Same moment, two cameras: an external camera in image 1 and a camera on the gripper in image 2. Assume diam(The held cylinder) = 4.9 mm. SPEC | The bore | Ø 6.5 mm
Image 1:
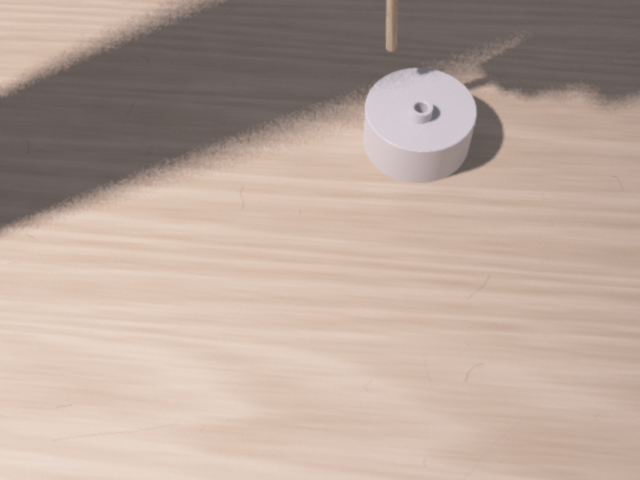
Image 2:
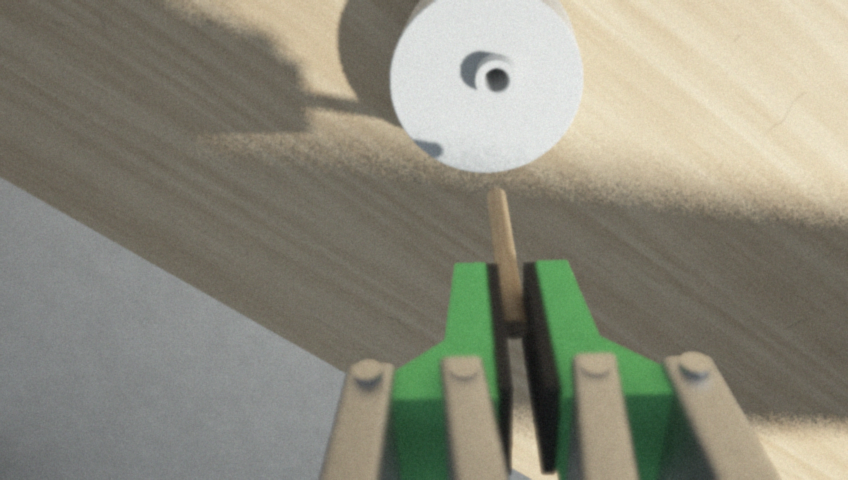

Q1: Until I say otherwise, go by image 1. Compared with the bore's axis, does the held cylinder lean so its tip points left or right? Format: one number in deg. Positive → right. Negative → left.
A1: +3
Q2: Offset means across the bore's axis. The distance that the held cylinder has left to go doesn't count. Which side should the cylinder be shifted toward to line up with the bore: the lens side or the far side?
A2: the lens side
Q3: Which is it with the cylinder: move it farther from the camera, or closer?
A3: Move it closer to the camera, 19 mm.
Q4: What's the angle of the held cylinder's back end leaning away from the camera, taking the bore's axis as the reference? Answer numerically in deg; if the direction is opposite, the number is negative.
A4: -4
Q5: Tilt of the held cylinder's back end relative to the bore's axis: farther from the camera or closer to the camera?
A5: closer
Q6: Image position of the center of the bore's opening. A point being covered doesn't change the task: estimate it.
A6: (421, 106)
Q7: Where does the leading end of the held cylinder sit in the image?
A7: (391, 47)
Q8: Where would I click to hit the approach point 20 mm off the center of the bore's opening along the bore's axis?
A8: (426, 76)
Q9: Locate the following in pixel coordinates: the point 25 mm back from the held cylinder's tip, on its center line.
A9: (392, 6)
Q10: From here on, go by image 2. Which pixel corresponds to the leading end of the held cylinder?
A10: (496, 196)
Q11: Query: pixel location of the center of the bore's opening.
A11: (496, 80)
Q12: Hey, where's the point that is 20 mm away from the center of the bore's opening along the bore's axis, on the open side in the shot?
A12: (494, 108)
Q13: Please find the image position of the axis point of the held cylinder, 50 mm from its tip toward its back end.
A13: (512, 311)
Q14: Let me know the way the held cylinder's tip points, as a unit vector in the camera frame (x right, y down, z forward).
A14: [0.03, -0.52, 0.85]
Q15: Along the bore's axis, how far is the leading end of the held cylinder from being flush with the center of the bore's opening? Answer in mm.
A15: 17 mm
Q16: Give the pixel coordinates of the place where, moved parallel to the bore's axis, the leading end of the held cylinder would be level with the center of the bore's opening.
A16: (497, 167)
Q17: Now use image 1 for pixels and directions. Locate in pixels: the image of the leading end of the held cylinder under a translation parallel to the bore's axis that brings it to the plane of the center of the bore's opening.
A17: (388, 74)
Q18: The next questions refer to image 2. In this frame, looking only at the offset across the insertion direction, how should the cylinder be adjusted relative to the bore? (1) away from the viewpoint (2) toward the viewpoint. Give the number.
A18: 2
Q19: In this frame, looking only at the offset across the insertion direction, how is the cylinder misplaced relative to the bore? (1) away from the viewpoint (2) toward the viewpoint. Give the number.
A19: 1
